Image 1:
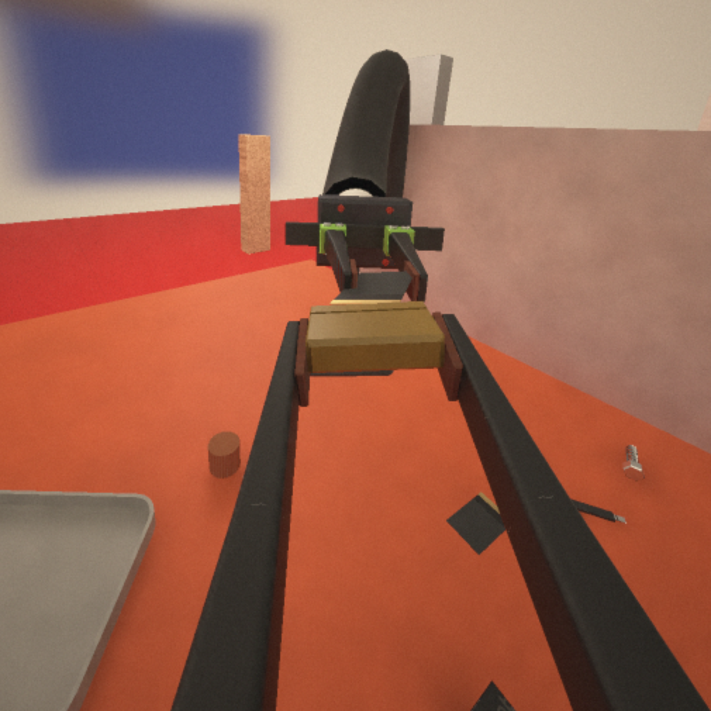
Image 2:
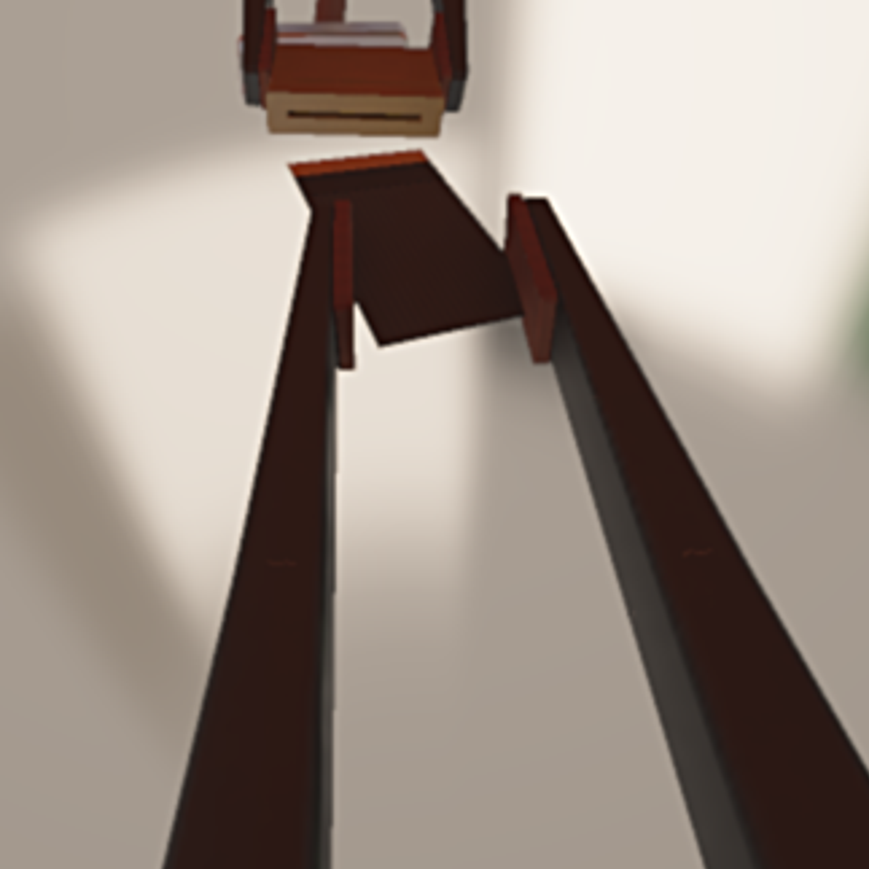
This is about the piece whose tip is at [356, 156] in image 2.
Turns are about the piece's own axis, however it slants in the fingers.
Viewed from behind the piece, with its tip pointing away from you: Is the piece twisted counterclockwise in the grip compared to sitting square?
no
